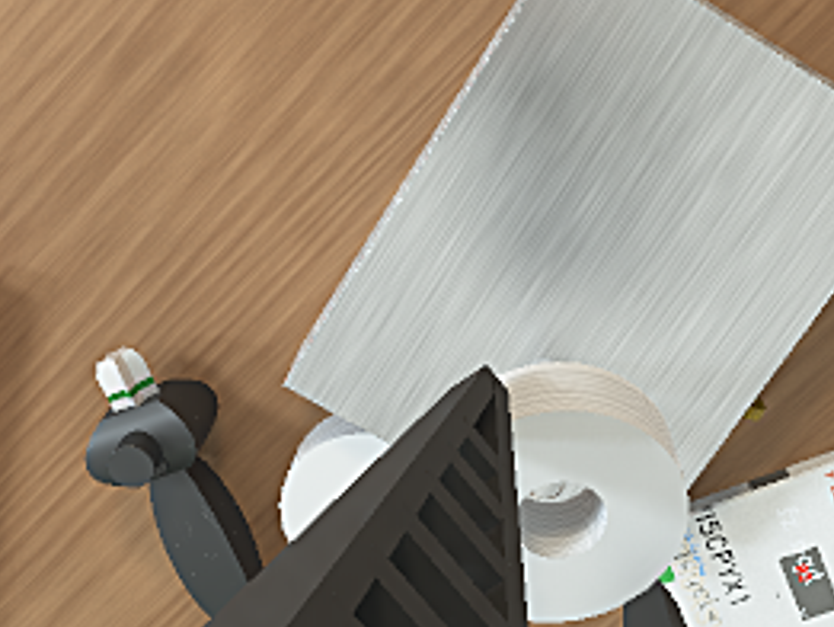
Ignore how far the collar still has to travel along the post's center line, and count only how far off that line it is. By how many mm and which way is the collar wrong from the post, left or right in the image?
1 mm right

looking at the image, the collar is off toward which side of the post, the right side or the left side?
the right side

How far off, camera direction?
12 mm too close to the camera.

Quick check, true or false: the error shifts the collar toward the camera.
True

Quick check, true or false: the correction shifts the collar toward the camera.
False

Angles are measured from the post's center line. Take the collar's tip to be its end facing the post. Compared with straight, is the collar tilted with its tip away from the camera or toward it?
It's tilted with its tip toward the camera.

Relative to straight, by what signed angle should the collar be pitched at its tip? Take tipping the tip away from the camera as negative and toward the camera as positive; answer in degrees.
-7°

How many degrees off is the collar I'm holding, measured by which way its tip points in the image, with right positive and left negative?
-5°
